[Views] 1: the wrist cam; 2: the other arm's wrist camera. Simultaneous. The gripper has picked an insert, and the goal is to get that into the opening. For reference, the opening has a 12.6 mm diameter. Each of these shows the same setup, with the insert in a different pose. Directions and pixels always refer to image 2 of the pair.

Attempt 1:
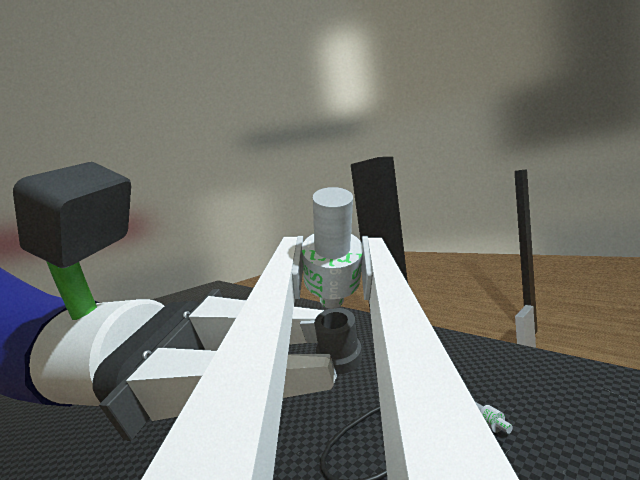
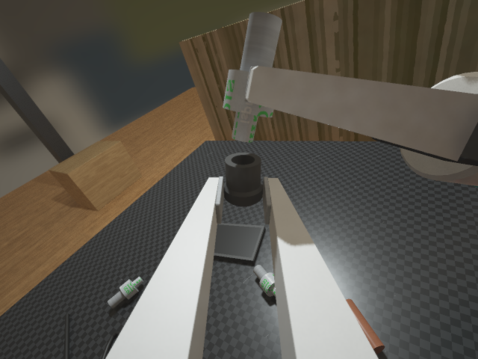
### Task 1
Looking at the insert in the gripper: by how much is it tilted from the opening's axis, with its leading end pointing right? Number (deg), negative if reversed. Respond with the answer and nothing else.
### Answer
-12
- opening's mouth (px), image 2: (243, 159)

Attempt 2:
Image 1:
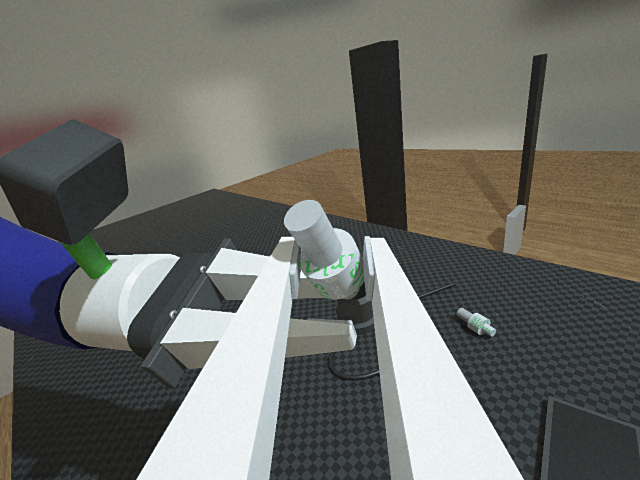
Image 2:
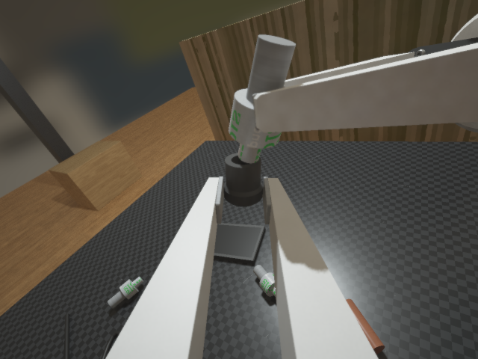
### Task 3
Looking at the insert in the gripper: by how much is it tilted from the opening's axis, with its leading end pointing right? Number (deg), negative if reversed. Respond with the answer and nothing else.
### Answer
-11
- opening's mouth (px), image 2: (243, 159)

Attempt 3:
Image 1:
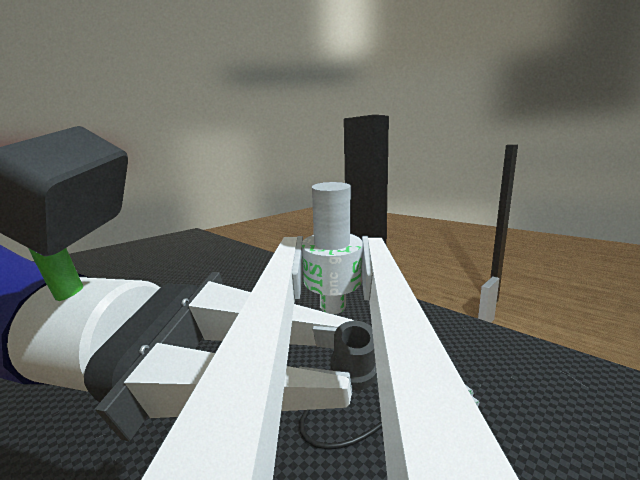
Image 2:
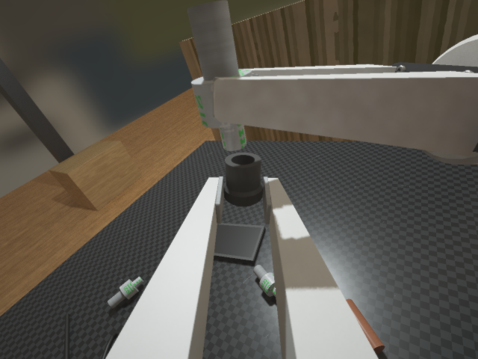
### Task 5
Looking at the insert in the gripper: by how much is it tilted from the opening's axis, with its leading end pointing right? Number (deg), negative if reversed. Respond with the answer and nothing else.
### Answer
9
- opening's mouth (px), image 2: (243, 159)

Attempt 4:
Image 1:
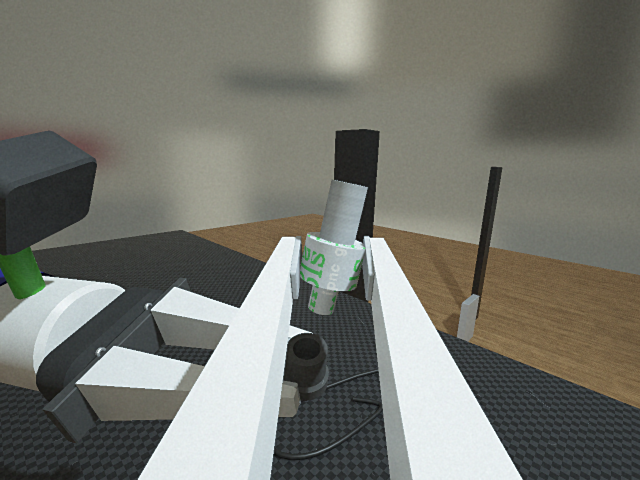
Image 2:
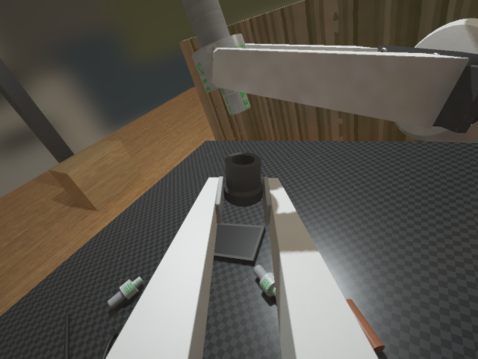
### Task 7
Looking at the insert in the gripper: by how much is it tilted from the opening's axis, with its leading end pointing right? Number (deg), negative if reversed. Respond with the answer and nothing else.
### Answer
20
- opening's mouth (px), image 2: (243, 159)
